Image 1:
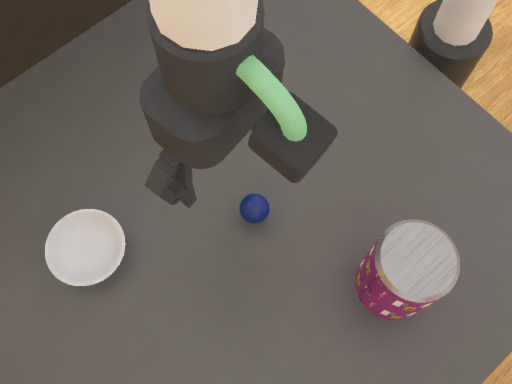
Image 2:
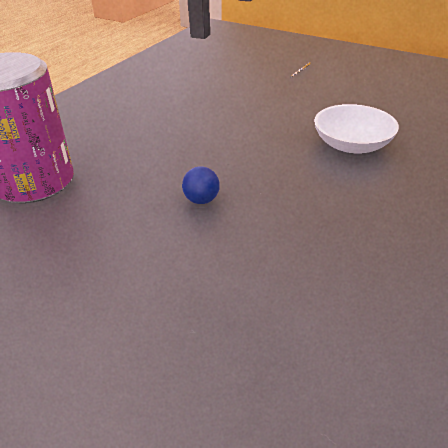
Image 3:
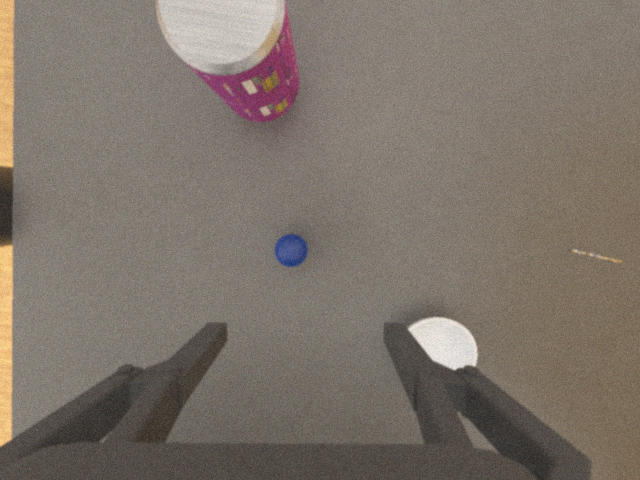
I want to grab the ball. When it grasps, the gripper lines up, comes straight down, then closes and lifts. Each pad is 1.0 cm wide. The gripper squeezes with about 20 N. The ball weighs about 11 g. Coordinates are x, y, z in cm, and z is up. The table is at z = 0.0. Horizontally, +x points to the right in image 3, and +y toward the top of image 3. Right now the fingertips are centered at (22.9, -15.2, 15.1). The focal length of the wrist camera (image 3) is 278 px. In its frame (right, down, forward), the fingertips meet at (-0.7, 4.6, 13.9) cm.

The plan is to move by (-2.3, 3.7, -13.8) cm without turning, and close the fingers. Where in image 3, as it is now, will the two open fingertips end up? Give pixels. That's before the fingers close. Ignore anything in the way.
(250, 229) and (330, 229)

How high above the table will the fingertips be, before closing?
1.3 cm

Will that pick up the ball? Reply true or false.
false

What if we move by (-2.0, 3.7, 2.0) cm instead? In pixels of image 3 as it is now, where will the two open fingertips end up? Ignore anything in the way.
(157, 270) and (347, 270)

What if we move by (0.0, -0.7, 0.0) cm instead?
(228, 344) and (383, 344)

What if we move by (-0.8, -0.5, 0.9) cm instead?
(204, 350) and (370, 351)

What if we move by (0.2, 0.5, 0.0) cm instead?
(230, 322) and (387, 322)

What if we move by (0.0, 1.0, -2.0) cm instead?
(238, 298) and (376, 298)

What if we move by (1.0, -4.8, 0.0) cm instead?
(251, 418) and (400, 419)

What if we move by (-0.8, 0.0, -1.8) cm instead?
(224, 316) and (362, 317)

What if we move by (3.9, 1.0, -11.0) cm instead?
(312, 263) and (401, 263)
